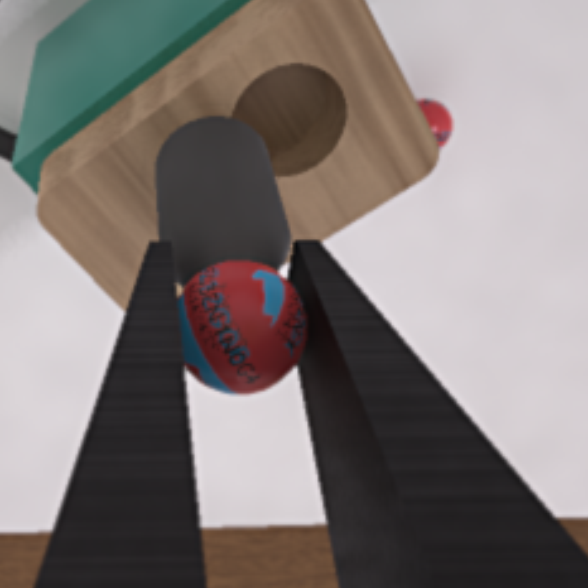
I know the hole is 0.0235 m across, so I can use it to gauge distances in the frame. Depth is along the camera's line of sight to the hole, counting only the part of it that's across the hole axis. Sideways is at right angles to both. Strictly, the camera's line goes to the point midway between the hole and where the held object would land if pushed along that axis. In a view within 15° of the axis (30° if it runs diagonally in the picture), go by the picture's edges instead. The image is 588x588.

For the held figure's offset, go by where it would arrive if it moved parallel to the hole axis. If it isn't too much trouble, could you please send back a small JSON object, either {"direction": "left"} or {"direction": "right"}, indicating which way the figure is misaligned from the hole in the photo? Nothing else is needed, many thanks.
{"direction": "left"}

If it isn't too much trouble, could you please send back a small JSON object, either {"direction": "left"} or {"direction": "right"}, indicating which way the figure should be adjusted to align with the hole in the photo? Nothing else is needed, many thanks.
{"direction": "right"}

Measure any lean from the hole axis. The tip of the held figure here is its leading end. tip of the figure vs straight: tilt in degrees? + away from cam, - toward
-5°

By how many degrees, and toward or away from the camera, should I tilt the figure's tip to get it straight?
5 degrees, away from the camera.

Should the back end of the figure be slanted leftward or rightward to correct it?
It should be slanted rightward.

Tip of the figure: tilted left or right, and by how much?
Right by 6°
